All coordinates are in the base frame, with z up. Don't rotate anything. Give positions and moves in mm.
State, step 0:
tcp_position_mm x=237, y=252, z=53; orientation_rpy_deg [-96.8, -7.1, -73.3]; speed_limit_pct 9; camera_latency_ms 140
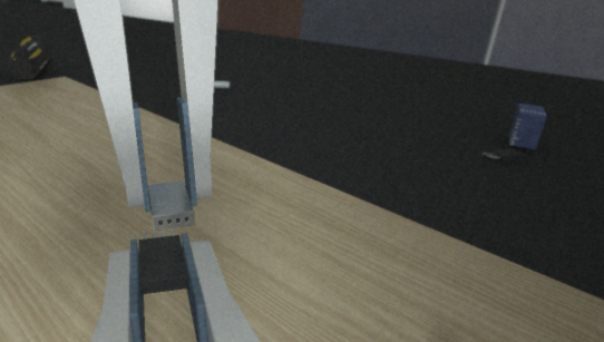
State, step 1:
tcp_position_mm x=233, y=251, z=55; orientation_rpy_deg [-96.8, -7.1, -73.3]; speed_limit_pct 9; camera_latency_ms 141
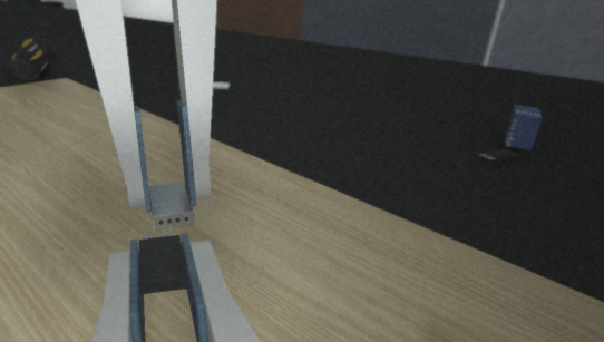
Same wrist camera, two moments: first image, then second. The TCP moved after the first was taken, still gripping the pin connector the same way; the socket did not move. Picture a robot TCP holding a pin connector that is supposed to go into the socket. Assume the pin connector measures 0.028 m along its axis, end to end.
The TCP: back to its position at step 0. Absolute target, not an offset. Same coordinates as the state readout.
x=237, y=252, z=53
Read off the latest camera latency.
141 ms
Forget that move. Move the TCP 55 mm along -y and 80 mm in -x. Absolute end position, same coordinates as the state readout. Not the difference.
x=153, y=196, z=55
